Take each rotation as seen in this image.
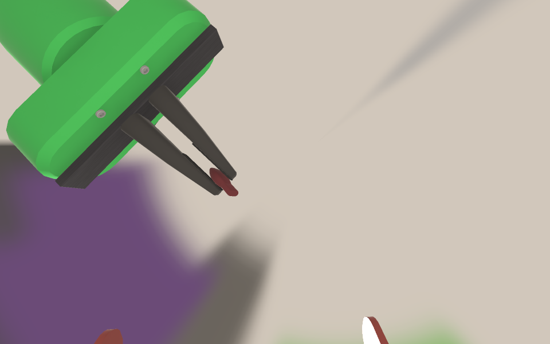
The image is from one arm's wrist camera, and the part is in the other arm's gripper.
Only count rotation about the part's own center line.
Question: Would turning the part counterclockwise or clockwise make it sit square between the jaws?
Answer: clockwise
